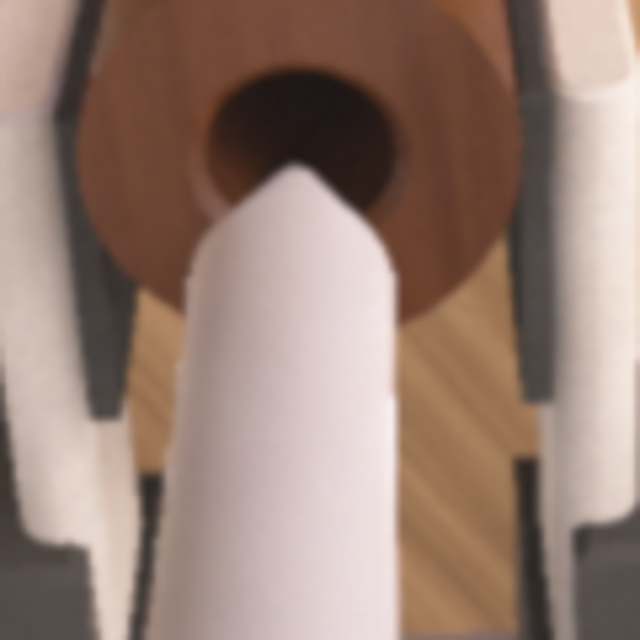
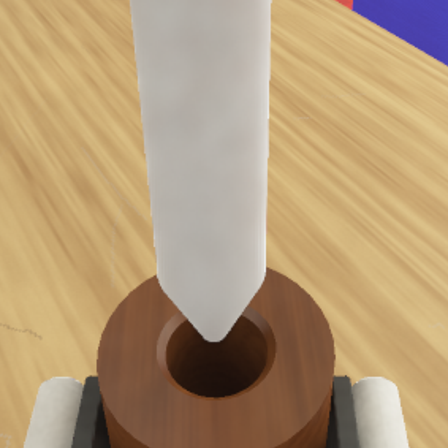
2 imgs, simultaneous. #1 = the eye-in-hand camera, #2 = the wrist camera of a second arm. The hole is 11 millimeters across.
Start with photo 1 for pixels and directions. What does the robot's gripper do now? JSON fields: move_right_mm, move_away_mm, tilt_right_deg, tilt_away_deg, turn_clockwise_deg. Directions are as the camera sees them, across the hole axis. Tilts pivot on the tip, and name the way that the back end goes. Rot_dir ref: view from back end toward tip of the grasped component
{"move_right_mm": 0.1, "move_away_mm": -0.2, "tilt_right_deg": 0, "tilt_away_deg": 0, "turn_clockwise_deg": 0}
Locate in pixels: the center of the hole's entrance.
[299, 161]
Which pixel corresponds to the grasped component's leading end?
[295, 188]
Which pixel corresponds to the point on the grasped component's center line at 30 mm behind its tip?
[277, 547]
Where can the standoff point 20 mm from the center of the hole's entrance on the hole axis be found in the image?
[289, 371]
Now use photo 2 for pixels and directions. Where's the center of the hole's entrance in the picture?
[216, 346]
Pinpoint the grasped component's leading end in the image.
[214, 331]
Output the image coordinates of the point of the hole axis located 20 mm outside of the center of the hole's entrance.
[211, 204]
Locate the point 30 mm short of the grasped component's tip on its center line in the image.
[204, 87]
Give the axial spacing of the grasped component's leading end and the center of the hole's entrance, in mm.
2.6 mm
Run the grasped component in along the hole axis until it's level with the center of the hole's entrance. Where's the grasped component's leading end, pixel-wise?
[214, 347]
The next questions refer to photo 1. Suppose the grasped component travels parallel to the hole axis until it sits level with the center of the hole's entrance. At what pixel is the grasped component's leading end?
[297, 164]
